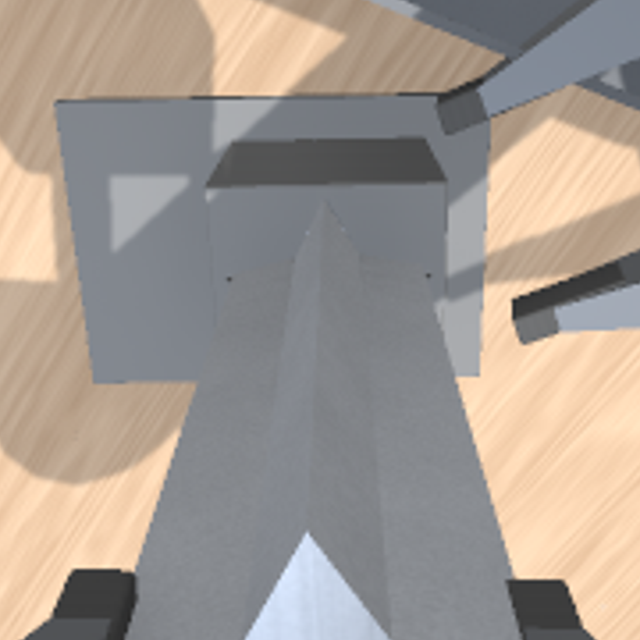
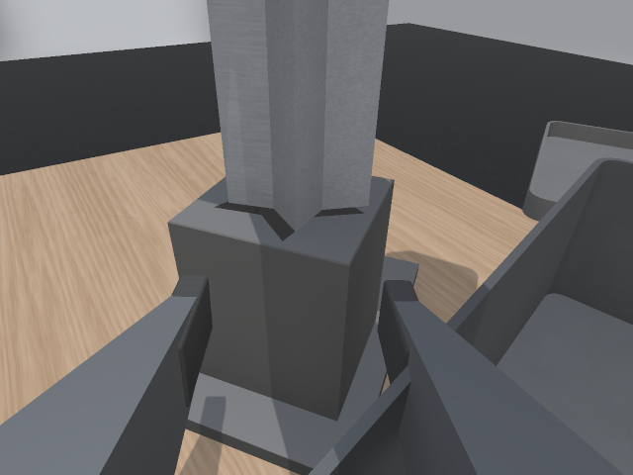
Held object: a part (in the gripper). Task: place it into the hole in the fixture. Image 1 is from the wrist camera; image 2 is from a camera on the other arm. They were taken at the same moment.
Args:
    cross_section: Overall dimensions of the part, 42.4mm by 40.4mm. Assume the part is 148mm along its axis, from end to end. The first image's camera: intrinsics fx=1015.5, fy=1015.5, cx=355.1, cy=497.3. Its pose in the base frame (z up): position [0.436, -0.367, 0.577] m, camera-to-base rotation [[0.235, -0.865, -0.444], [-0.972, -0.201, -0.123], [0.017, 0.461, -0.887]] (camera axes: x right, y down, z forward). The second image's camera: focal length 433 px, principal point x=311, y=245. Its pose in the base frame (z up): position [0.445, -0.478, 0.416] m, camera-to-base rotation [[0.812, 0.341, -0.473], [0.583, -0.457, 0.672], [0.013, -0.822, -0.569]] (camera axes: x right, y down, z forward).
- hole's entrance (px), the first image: x=329, y=308
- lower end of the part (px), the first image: x=329, y=299
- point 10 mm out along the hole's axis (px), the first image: x=329, y=322
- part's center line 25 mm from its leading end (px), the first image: x=329, y=333
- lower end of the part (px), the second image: x=299, y=193
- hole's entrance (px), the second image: x=291, y=198
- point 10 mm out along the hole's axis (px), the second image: x=290, y=169
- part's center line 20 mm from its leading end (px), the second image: x=299, y=132
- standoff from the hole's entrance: 2.4 mm
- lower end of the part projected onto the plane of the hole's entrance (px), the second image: x=299, y=200
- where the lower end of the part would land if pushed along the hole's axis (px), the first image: x=329, y=296
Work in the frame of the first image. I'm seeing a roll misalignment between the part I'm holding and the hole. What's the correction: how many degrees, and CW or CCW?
2° CW
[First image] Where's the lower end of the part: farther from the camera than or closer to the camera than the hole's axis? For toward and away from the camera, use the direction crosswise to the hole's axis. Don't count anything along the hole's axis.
closer
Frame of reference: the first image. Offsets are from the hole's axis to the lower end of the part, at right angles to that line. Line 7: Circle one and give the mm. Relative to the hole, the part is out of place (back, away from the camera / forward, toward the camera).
Forward, toward the camera, 3.0 mm
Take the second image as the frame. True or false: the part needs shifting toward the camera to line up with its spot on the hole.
False
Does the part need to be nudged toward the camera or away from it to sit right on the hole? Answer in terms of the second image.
Away from it
